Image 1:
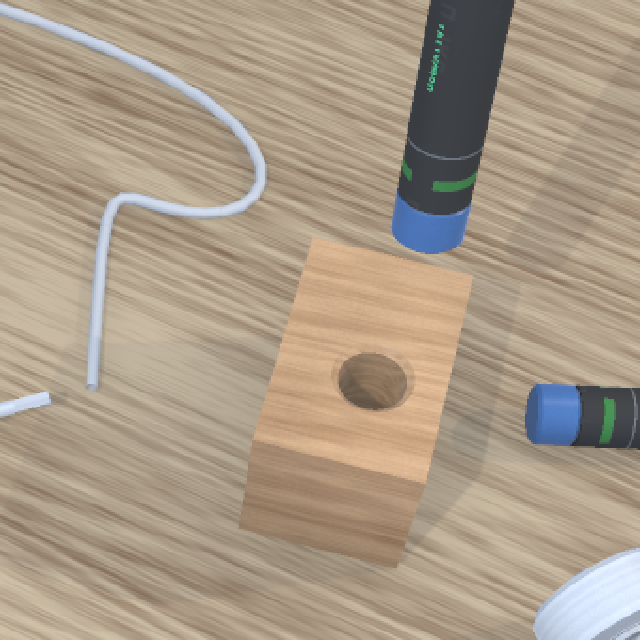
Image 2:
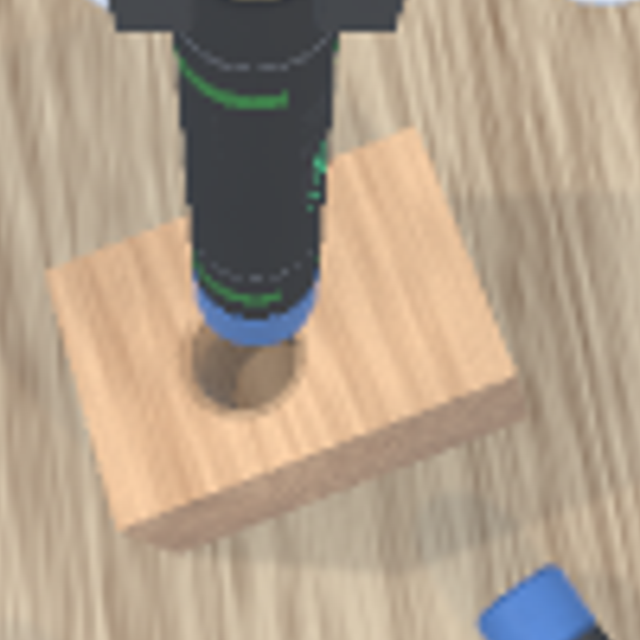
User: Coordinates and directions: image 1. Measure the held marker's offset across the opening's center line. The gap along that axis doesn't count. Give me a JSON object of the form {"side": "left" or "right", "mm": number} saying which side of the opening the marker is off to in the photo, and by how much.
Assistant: {"side": "right", "mm": 3.5}
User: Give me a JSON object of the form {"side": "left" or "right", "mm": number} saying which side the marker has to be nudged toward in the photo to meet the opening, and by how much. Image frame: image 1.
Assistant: {"side": "left", "mm": 3.5}
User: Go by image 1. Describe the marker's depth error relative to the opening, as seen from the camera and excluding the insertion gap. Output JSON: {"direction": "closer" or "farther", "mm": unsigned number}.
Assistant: {"direction": "farther", "mm": 9.9}
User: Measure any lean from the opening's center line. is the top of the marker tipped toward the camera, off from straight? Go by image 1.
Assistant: no
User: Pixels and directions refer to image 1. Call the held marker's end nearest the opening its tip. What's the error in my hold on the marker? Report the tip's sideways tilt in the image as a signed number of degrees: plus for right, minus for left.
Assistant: 3°
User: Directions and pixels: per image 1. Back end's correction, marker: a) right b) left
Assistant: a
